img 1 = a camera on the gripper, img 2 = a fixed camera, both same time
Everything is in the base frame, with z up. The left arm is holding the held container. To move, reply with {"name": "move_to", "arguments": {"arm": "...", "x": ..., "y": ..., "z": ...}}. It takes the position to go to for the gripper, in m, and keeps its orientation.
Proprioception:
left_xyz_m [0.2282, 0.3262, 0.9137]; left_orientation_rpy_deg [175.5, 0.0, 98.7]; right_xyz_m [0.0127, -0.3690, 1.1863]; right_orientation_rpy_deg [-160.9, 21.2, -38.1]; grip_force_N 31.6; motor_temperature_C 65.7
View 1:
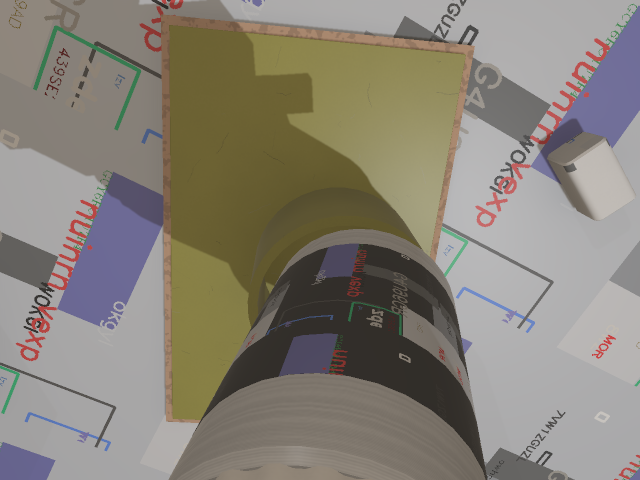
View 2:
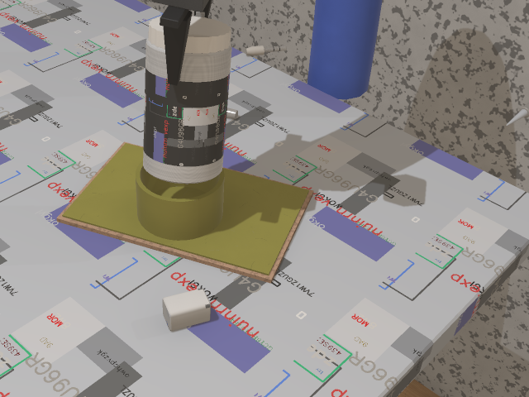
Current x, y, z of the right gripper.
[0.0127, -0.3690, 1.1863]
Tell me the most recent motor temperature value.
65.7 C
